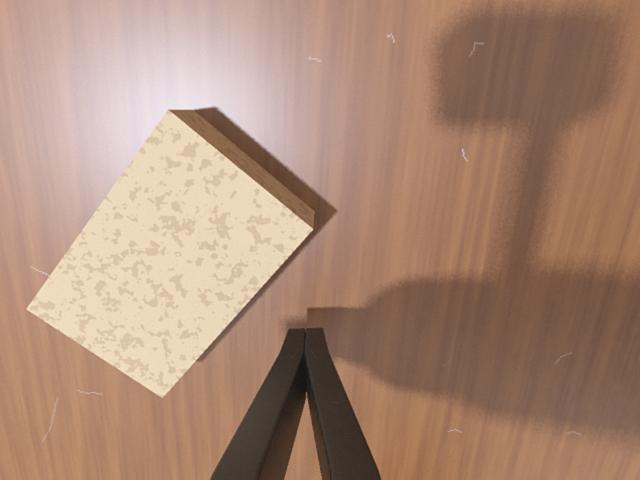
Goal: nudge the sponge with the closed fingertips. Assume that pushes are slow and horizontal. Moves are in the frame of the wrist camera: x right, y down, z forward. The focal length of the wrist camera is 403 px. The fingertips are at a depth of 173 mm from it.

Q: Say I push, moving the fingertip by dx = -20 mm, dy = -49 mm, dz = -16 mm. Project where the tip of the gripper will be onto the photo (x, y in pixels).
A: (254, 236)

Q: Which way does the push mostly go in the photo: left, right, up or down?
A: up

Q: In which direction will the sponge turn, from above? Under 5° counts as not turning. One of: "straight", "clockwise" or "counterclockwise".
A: counterclockwise

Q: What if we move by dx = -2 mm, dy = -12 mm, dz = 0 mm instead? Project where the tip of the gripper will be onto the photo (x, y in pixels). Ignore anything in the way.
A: (303, 322)

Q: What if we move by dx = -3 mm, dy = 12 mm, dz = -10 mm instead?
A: (299, 388)

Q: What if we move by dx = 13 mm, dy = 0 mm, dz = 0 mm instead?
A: (337, 351)
